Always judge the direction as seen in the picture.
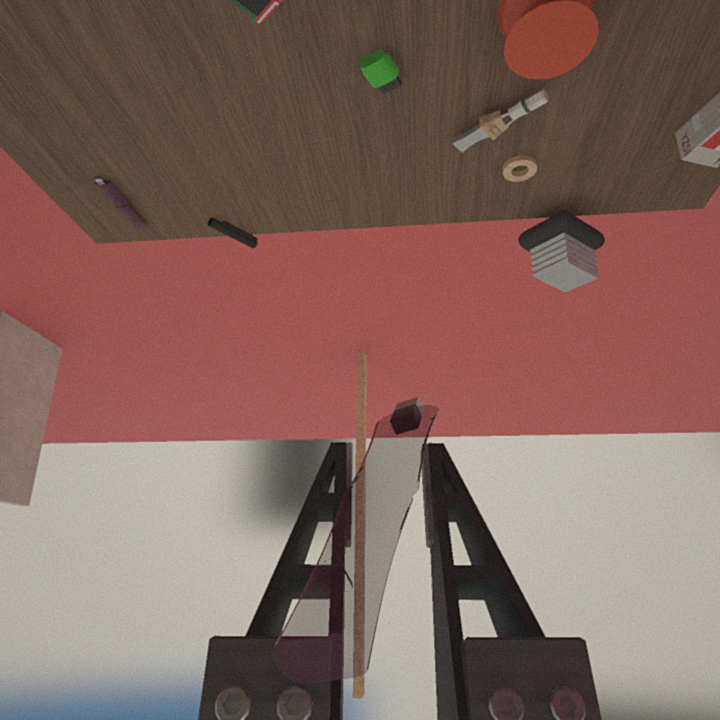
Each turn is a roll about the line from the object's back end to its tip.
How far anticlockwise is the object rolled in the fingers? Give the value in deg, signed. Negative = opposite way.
26
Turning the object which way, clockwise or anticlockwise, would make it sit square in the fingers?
Clockwise
